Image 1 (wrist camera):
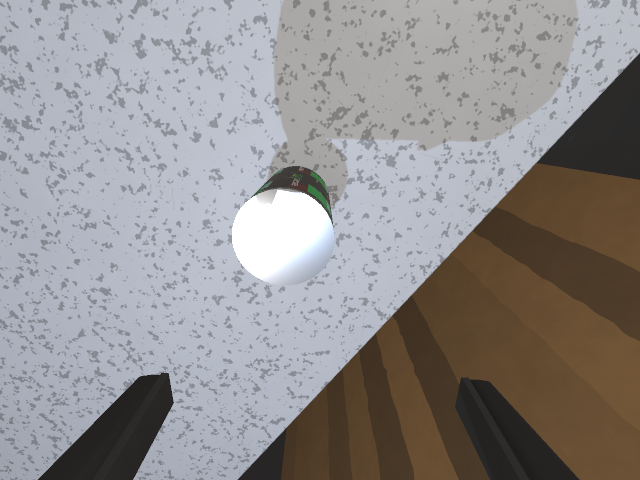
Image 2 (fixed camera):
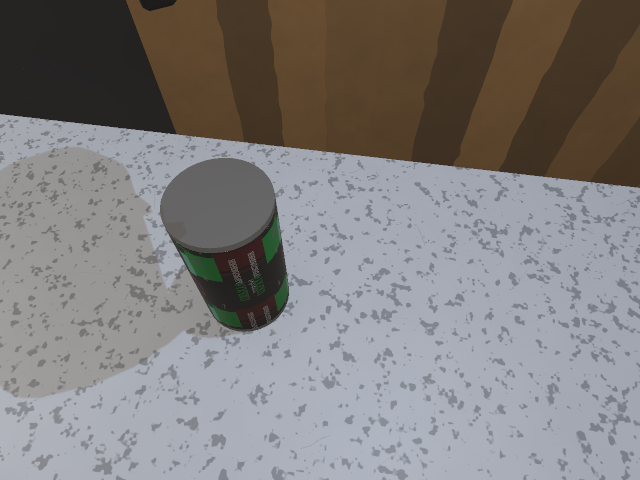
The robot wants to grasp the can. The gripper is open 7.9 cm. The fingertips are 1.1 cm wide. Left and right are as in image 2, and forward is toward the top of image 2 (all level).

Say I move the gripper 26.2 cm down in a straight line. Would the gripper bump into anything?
Yes
